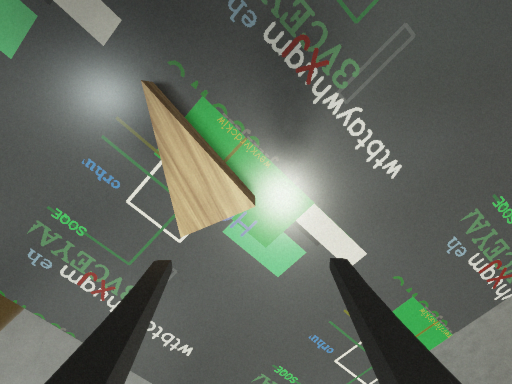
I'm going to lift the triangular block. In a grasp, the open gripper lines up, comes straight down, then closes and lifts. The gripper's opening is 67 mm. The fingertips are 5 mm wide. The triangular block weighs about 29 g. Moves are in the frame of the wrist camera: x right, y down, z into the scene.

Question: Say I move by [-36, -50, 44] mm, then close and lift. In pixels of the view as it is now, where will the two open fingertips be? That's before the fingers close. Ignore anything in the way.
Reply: [134, 159] and [248, 159]

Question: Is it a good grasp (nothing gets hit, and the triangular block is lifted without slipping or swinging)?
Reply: No.

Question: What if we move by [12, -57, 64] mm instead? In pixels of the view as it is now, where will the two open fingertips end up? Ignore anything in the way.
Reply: [220, 151] and [322, 150]

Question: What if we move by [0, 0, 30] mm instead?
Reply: [189, 249] and [314, 248]

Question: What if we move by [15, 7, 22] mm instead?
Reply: [214, 267] and [347, 265]
